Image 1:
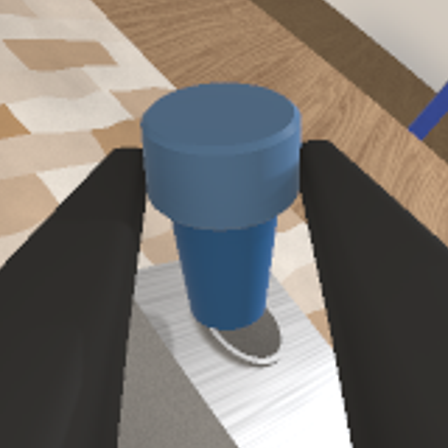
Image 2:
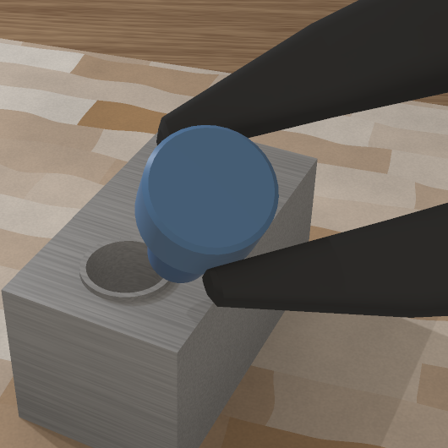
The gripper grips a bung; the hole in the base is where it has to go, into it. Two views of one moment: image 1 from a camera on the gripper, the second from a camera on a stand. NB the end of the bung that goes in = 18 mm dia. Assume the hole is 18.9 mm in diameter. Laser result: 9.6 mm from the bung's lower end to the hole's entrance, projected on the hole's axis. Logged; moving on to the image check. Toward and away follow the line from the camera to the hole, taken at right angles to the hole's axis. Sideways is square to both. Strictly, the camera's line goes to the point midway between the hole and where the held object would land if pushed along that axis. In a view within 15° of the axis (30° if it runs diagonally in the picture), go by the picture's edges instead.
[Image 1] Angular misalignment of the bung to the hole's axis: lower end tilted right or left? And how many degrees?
31.5 degrees right
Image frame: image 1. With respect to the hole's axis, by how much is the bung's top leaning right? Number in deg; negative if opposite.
-31.5
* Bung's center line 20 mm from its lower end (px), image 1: (224, 216)
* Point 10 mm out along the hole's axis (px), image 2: (125, 231)
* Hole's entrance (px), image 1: (244, 320)
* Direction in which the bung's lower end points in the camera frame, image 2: [-0.12, 0.32, 0.94]
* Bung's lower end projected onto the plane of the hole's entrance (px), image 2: (179, 285)
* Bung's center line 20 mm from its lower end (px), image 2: (194, 222)
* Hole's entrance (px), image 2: (126, 266)
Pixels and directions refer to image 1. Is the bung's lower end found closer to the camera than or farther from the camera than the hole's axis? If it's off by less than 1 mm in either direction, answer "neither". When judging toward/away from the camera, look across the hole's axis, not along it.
Closer
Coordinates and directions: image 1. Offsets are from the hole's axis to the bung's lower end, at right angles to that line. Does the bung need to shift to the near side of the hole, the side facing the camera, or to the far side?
far
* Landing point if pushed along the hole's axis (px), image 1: (201, 333)
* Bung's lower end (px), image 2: (179, 252)
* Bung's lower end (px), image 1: (227, 304)
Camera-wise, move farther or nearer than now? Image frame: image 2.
Farther
